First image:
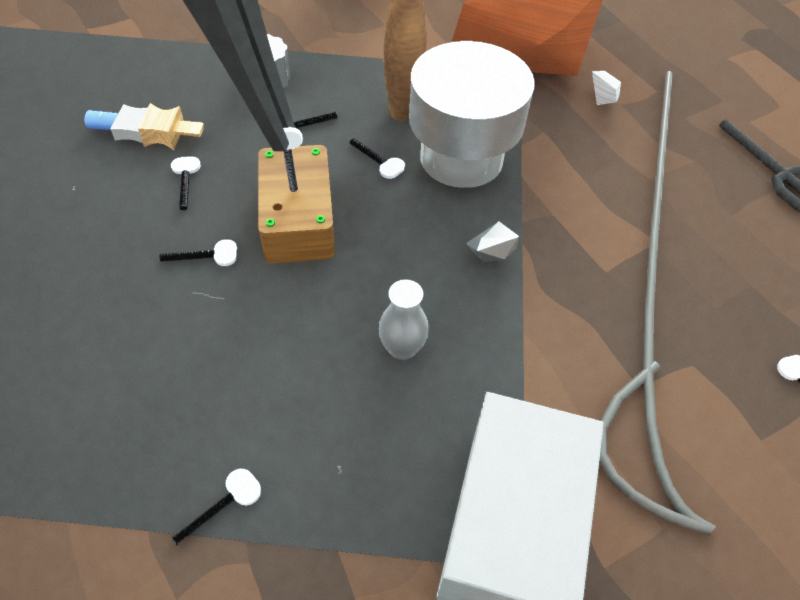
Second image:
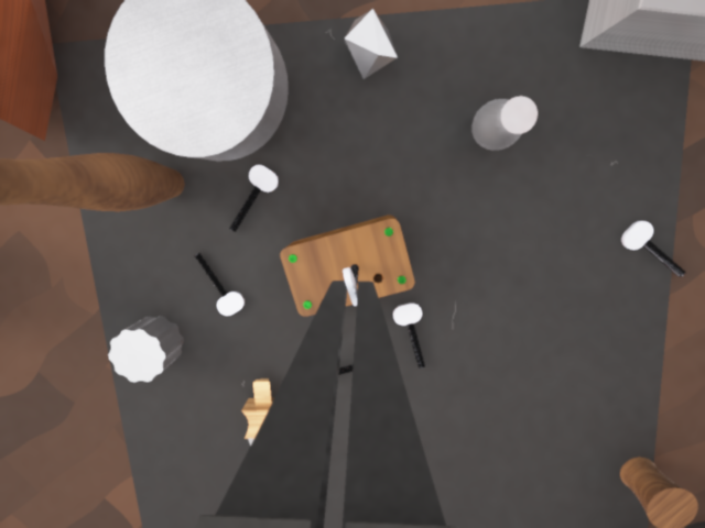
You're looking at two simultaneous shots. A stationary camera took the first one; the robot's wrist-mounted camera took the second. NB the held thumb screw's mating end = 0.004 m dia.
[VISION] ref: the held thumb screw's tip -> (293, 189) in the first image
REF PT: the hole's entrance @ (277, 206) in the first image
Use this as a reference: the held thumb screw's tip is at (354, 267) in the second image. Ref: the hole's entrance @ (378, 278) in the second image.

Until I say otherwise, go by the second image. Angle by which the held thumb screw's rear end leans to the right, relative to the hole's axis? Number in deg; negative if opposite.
0.2
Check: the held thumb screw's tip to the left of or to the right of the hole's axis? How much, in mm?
Left, 10.7 mm
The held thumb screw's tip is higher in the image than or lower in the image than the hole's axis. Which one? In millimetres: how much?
Higher, 5.2 mm
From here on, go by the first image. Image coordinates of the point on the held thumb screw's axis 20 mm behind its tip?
(288, 157)
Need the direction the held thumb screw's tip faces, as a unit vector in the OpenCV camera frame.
[0.00, 0.58, 0.81]
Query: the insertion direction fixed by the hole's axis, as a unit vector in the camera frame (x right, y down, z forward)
[-0.03, 0.58, 0.81]
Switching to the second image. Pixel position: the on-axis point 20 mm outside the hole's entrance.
(379, 289)
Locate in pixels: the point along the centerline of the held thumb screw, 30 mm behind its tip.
(352, 286)
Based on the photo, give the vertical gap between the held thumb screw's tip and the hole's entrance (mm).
1.7 mm
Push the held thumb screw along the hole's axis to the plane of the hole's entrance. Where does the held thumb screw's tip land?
(354, 267)
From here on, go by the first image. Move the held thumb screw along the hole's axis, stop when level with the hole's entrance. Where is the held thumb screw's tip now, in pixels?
(294, 191)
